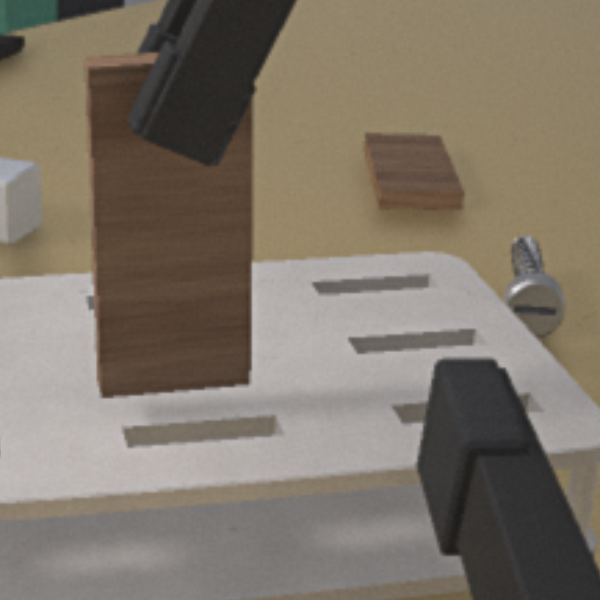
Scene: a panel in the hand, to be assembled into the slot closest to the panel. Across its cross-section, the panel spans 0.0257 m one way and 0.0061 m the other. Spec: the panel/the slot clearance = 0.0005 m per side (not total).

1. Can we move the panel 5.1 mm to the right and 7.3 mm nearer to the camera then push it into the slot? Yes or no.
Yes. It's already straight, so go ahead.
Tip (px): (173, 384)
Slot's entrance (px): (203, 431)
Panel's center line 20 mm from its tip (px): (172, 277)
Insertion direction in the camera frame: [0.02, 0.91, 0.41]
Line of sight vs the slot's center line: 61°
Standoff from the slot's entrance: 5.1 mm
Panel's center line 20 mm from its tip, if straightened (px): (174, 276)
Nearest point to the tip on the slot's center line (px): (203, 404)
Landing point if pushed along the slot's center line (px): (173, 410)
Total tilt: 1°
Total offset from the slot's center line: 8.9 mm
